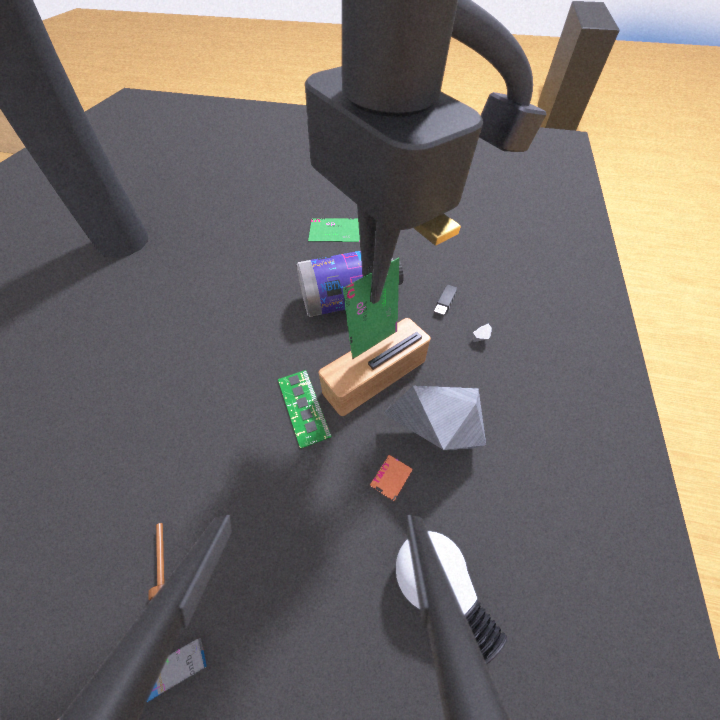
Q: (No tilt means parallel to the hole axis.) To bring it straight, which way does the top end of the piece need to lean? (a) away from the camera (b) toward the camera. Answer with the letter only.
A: b
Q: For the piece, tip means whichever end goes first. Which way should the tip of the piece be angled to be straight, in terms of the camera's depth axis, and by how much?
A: Away from the camera, 2°
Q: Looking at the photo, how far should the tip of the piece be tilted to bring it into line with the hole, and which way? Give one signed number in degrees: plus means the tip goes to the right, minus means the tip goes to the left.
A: -3°
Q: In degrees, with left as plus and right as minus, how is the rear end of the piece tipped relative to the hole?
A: +3°
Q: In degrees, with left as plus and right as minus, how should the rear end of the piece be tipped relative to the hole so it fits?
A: -3°
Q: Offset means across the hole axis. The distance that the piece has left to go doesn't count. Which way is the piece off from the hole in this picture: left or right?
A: left
